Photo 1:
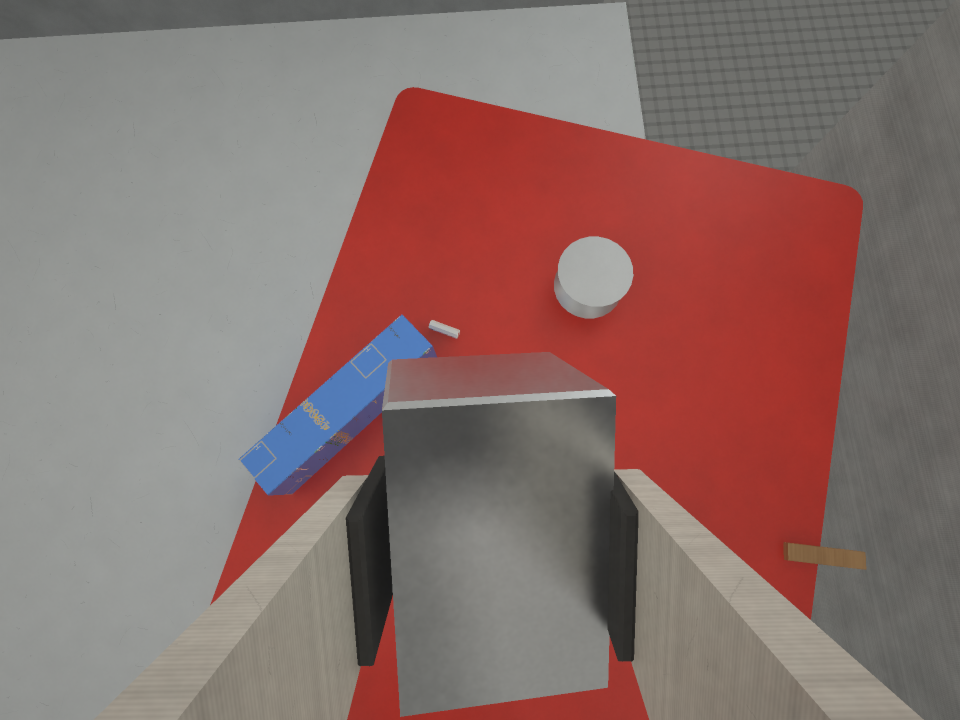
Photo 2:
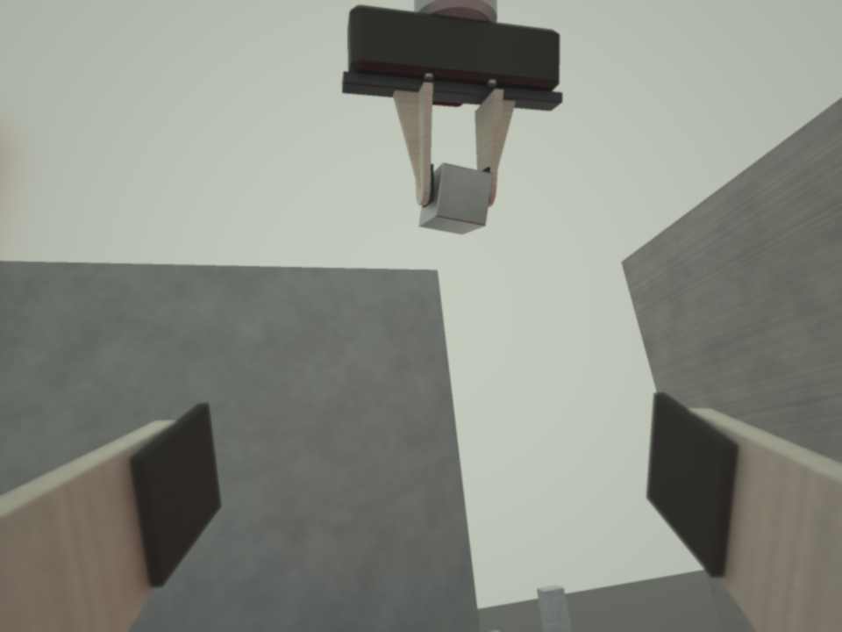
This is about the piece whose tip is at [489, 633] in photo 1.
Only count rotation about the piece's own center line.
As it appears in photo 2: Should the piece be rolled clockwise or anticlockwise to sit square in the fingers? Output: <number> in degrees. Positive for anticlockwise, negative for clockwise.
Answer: 8.8
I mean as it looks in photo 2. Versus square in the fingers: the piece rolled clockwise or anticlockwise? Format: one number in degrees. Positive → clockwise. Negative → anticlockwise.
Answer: 8.8
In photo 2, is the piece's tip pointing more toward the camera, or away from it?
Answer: Toward
